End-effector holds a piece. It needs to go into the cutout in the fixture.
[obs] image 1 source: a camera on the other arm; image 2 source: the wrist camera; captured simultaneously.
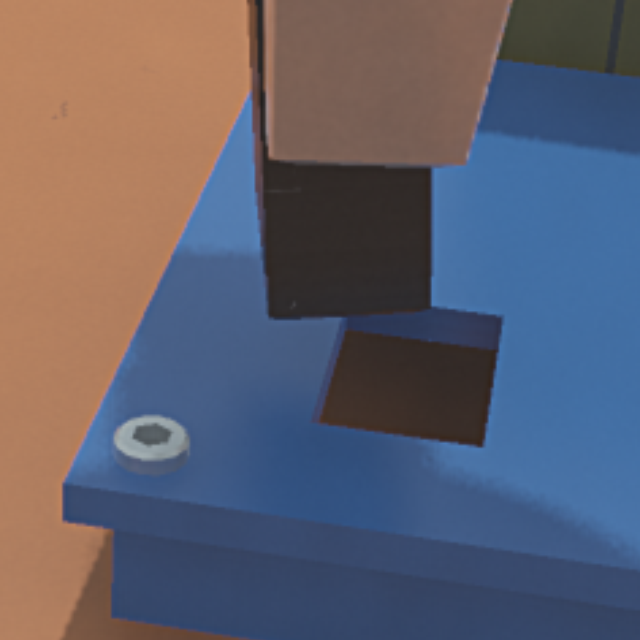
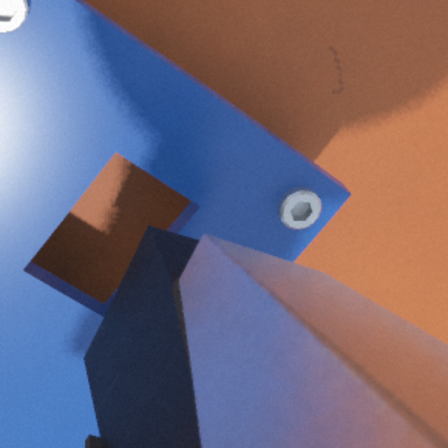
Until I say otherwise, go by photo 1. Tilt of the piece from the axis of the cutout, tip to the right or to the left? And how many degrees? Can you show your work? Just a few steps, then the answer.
Tip at [339, 255]
10 mm back along its center line: [337, 148]
If it were straight, that would be at [348, 145]
The difference has a component of 10.8 px to the left
At about 12.53 px/mm, that's 10.8 / 12.53 = 0.9 mm
Its tail end leans asin(0.9 / 10) = 5° that way, so its tip points to the right
So: Right, 5°
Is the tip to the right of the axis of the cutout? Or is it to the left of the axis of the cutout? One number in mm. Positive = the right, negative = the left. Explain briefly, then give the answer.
Tip at [339, 255], cutout at [412, 366]
Gap along the axis ≈ 9.7 mm
Pushed straight in, it lands at [330, 355]
Its miss has a component of 82.2 px to the left
Scale that way ≈ 11.87 px/mm
Offset = 82.2 / 11.87 = 6.9 mm
So: -6.9
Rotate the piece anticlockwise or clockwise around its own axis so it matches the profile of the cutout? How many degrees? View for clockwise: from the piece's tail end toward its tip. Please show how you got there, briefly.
Across its tip, its midline runs from [272, 259] to [405, 251]
Matched to the cutout, that would run from [273, 251] to [405, 259]
So it's rolled about 13° anticlockwise
So: Clockwise, 13°
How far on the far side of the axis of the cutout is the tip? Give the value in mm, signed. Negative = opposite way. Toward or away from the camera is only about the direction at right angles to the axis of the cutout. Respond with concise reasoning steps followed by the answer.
Photo 1: tip at [339, 255], cutout at [412, 366]
Photo 2: tip at [159, 303], cutout at [110, 239]
Let g be the gap along the axis, d the offset away from photo 1's camera, and s the offset to the right in photo 1
s ≈ -6.9 mm
In photo 1 it looks 8.4 mm out along the axis: 0.85 g + 0.52 d + 0.01 s = 8.4
In photo 2 it looks 5.3 mm across the axis (right is positive): -0.6 d - 0.8 s = 5.3
Solving: g = 9.7 mm, d = 0.4 mm
So: 0.4
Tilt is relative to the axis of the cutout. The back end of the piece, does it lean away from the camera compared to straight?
No
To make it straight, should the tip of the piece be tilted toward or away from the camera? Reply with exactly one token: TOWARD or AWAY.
TOWARD
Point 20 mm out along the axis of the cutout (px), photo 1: [435, 152]
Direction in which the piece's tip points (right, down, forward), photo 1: [0.02, 0.86, 0.51]
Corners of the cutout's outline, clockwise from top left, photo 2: [115, 152], [200, 206], [105, 317], [22, 270]
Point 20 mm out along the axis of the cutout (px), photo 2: [119, 326]
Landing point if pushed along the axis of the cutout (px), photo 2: [152, 263]
